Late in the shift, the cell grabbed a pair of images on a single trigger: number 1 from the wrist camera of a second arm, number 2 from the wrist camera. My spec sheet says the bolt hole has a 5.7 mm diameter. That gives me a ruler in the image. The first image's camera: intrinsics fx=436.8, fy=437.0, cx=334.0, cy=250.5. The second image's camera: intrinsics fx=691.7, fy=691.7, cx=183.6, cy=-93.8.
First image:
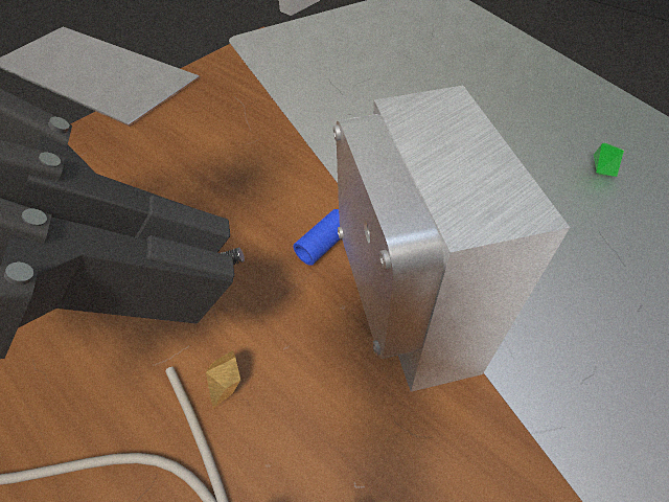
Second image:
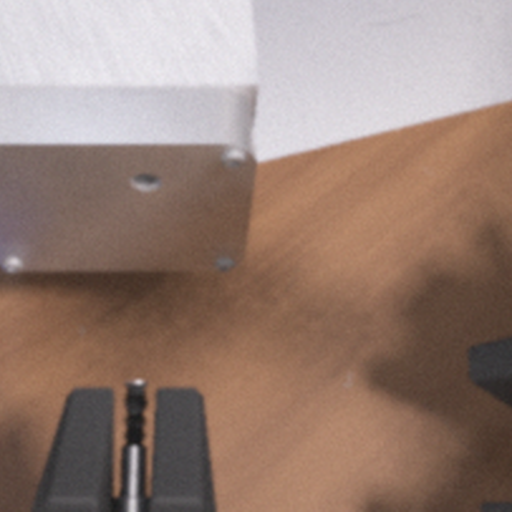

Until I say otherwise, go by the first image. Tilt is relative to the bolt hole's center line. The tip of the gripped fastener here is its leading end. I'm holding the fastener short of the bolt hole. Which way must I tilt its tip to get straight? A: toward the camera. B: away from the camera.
B

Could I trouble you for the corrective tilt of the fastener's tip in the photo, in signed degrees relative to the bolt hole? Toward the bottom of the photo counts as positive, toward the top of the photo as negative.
+7.4°

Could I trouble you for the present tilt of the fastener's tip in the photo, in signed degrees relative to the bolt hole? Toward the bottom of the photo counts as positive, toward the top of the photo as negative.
-7.4°

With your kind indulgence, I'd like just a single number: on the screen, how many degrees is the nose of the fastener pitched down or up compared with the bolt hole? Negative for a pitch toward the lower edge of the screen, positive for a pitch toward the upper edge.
+7.4°

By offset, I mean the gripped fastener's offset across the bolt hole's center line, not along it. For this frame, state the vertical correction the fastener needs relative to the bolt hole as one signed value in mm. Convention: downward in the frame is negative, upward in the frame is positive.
-0.8 mm
